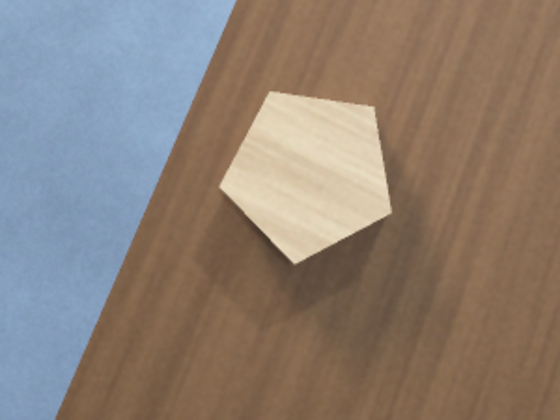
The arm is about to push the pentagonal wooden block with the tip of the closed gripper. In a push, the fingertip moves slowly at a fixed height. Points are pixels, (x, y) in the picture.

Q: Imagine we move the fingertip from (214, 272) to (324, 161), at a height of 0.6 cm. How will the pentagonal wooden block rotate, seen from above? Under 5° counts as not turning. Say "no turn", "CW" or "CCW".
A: no turn
